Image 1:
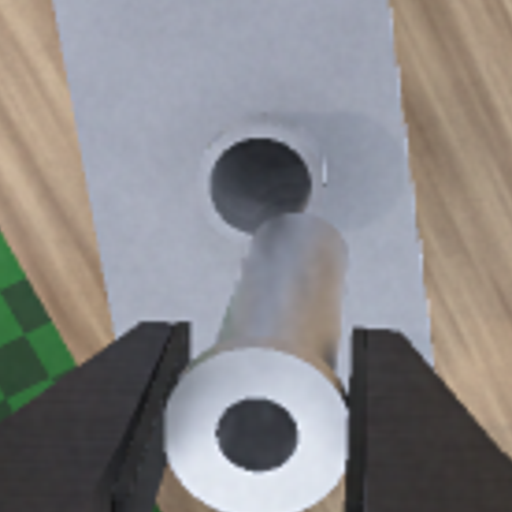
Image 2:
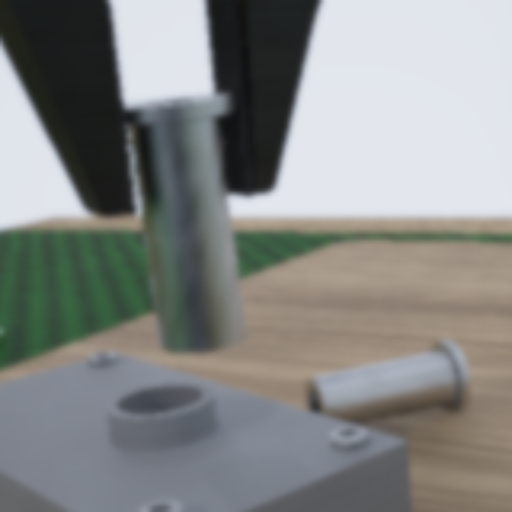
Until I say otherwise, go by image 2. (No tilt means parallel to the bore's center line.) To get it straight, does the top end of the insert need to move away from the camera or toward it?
Away
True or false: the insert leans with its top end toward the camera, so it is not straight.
True
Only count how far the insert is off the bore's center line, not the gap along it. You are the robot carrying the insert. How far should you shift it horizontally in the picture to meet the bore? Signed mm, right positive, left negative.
-7.0 mm
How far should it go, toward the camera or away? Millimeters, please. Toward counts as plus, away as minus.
-3.1 mm
